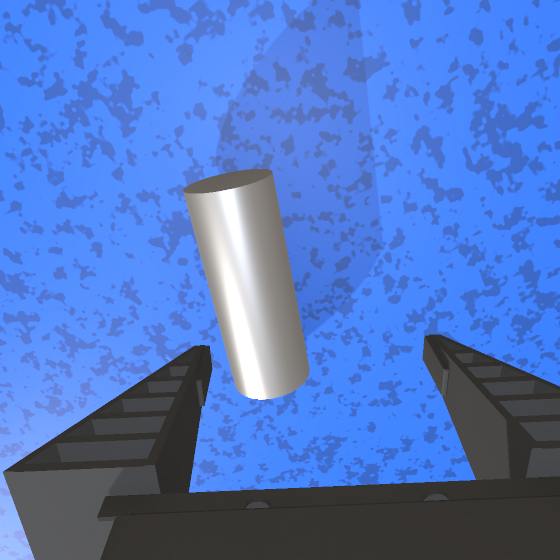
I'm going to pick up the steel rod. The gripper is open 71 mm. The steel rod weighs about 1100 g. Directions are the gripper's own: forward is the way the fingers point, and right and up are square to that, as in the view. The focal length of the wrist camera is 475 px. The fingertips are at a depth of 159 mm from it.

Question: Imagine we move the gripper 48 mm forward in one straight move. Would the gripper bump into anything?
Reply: No.

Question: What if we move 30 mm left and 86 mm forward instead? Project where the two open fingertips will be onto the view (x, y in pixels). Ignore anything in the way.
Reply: (172, 266) and (314, 260)
